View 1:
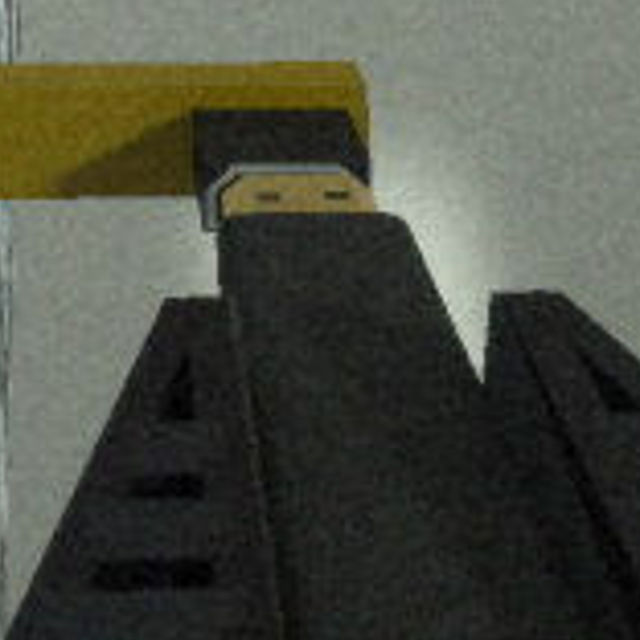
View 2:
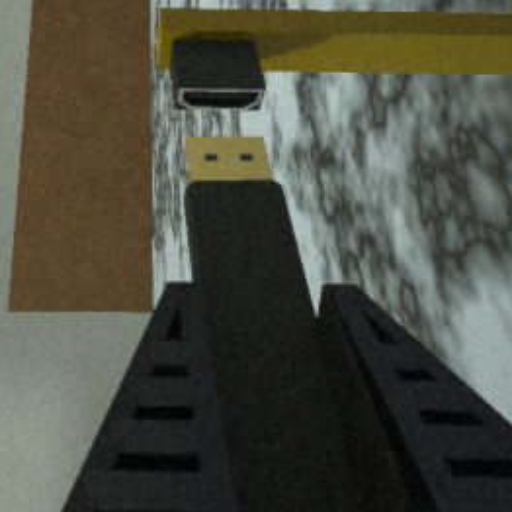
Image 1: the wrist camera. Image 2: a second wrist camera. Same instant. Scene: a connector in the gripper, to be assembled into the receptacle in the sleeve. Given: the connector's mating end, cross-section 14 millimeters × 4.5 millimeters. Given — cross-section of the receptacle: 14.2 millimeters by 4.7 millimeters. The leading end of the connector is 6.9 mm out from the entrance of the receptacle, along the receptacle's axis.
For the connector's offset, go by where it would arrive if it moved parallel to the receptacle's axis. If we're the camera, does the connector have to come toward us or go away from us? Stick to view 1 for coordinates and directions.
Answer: away from us
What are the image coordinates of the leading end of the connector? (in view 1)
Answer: (297, 197)
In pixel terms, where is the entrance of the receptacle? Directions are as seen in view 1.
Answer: (287, 197)
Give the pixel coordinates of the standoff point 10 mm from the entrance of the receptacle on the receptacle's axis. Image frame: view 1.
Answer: (304, 254)
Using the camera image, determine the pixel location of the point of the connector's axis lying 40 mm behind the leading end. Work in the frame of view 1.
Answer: (400, 549)
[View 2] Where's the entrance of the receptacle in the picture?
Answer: (219, 99)
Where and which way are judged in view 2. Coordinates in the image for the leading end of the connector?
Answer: (223, 142)
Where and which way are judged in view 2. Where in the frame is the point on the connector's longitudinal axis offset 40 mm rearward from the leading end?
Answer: (275, 432)
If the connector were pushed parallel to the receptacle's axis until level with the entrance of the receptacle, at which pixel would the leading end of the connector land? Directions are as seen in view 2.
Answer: (217, 110)
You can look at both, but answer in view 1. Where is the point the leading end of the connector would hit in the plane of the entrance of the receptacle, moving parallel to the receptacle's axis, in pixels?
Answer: (285, 162)
